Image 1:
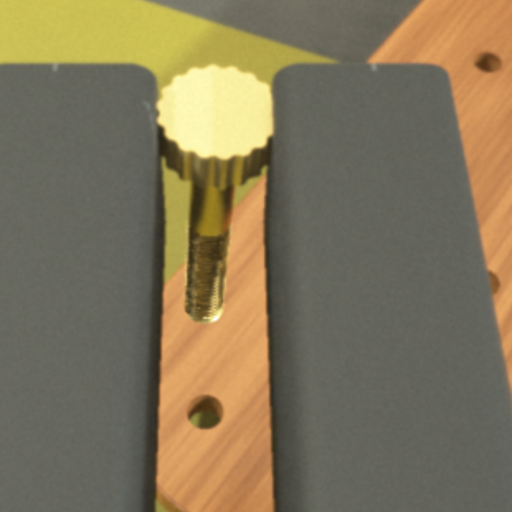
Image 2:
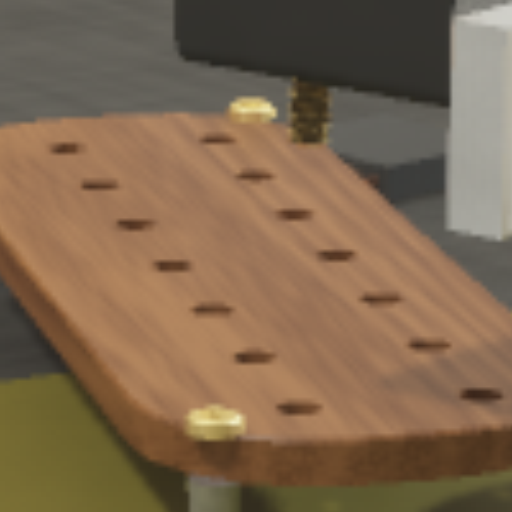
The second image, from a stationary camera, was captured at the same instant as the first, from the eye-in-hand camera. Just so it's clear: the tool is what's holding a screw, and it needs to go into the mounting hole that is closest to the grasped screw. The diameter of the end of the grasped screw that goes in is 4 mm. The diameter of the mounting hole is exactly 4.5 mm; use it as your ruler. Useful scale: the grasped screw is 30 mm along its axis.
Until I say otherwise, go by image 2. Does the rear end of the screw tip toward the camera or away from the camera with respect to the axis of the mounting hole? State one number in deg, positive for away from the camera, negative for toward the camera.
+2

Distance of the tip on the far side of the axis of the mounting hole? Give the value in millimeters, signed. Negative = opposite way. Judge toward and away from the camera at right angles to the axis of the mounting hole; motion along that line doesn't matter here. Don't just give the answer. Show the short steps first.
Image 2: tip at [308, 141], mounting hole at [299, 408]
Image 1: tip at [203, 307], mounting hole at [205, 412]
Let g be the gap along the axis, d the offset away from image 2's camera, and s the offset to the right in image 2
s ≈ 0.7 mm
In image 2 it looks 25.0 mm out along the axis: 0.96 g + 0.28 d = 25.0
In image 1 it looks 0.0 mm across the axis (right is positive): 0.79 d + 0.61 s = 0.0
Solving: g = 26.2 mm, d = -0.5 mm
So: -0.5
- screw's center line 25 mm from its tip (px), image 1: [215, 149]
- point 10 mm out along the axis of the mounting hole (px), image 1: [204, 373]
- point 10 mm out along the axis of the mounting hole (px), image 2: [299, 307]
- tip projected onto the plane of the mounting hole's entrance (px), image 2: [306, 409]
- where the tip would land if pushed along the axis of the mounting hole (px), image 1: [205, 419]
